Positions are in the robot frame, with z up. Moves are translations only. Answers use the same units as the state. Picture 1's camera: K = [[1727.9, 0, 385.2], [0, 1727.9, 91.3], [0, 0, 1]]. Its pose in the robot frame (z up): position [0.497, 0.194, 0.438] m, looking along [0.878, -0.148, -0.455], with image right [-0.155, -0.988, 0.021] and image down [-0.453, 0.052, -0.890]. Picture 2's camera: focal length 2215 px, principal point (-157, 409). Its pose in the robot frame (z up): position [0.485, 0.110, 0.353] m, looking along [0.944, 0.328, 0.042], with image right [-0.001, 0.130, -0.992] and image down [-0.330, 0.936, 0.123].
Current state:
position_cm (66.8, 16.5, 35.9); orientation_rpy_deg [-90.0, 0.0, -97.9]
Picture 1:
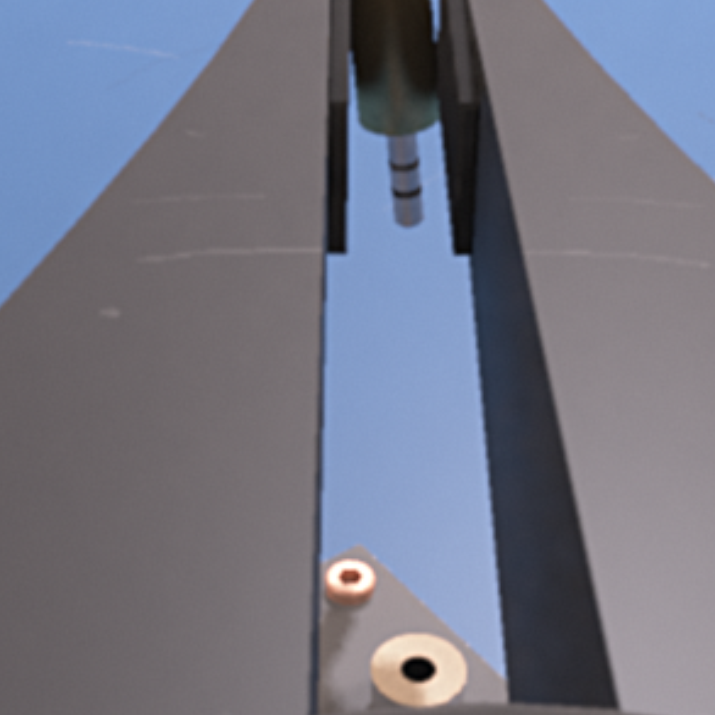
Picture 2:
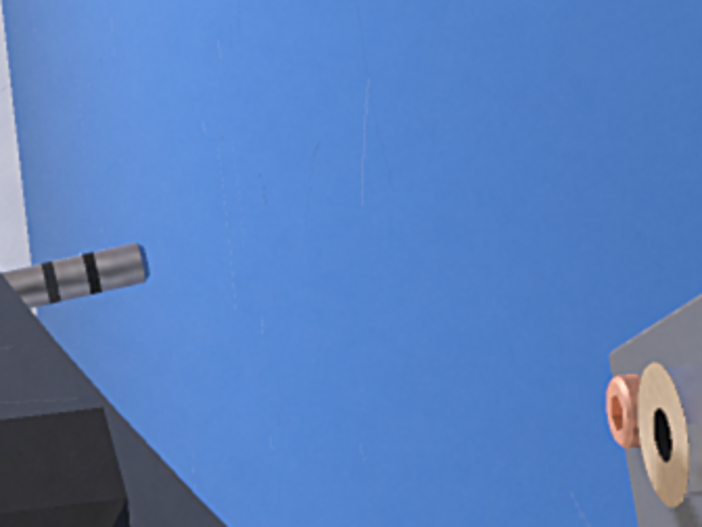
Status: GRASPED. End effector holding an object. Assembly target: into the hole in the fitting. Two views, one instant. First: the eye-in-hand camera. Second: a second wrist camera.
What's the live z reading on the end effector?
35.9
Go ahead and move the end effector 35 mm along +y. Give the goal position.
(66.8, 20.0, 35.9)
